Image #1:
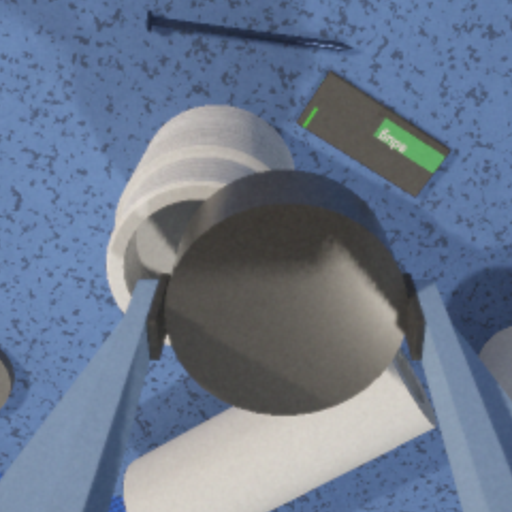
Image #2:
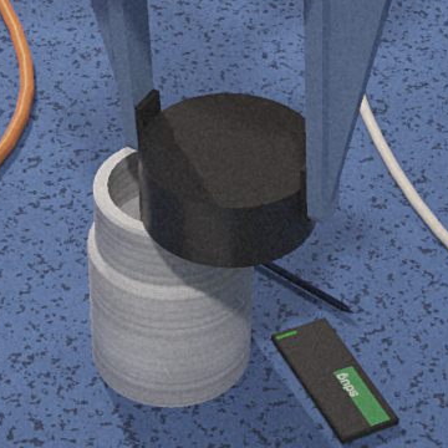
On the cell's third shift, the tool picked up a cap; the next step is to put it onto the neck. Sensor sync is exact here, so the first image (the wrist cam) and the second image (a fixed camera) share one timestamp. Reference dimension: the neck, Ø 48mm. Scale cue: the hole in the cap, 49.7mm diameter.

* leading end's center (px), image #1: [284, 270]
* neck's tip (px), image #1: [202, 272]
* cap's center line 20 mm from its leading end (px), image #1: [286, 310]
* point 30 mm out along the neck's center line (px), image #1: [190, 335]
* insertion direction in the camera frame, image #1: [-0.03, -0.40, 0.92]
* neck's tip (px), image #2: [171, 183]
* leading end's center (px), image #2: [228, 207]
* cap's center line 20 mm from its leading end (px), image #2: [230, 155]
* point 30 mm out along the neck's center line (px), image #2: [171, 105]
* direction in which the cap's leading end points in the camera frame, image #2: [-0.02, 0.81, 0.59]
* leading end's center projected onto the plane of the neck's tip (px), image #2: [228, 207]
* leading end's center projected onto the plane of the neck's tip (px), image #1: [284, 270]

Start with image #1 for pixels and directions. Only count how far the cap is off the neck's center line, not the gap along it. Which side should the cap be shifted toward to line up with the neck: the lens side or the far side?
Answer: the far side

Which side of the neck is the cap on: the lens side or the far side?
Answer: the lens side

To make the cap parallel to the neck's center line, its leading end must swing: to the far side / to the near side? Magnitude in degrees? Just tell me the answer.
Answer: 0°

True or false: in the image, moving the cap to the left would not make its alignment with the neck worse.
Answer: True
